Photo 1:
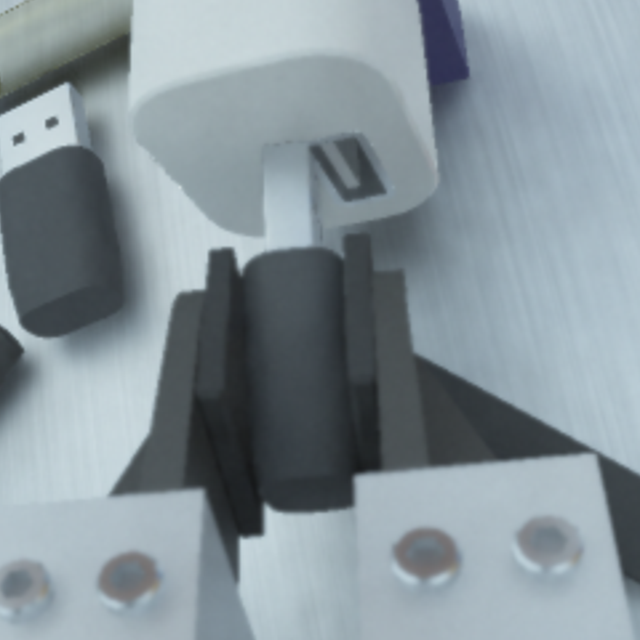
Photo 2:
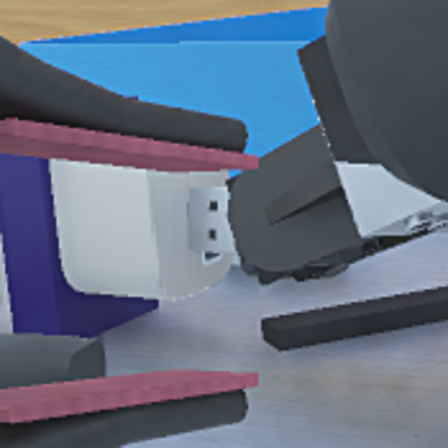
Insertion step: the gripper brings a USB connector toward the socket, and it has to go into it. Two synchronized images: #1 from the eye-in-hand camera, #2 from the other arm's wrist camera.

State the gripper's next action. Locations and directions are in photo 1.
Turn the USB connector 12° counterclockwise, as seen from its rear end. Shift the USB connector 5.8 mm right and 1.1 mm to the far side. Then guide it straight in.
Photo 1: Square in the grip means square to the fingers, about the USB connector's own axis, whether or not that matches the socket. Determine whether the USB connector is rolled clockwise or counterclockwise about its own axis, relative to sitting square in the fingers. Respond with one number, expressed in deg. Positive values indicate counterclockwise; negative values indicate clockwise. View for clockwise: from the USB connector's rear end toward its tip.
0
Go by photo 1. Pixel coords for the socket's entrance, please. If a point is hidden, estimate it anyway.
x=349, y=170
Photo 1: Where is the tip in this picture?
x=292, y=172
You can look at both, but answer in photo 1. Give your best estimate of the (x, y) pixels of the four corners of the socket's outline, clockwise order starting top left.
x=307, y=146, x=355, y=135, x=388, y=193, x=344, y=202
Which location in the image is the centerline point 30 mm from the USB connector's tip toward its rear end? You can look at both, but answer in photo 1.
x=309, y=458
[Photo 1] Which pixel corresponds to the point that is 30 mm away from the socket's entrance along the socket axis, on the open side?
x=371, y=453
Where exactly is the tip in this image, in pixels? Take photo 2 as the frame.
x=194, y=219
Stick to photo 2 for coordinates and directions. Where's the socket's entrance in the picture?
x=209, y=227
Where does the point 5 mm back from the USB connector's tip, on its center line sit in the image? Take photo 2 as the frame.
x=216, y=220
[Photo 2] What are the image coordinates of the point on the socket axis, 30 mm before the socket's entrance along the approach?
x=347, y=234
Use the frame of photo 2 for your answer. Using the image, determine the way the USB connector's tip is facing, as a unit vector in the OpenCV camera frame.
[-0.87, -0.06, 0.49]
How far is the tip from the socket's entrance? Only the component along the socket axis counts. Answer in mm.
0.4 mm
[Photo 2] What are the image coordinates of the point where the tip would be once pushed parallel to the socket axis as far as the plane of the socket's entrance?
x=192, y=219
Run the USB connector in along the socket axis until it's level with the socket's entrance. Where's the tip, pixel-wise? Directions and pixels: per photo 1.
x=292, y=168
